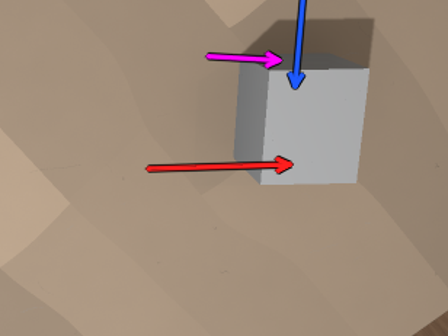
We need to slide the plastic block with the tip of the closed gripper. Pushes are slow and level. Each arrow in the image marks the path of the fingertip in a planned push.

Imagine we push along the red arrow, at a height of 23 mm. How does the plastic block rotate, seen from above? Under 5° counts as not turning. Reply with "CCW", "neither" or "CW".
CCW
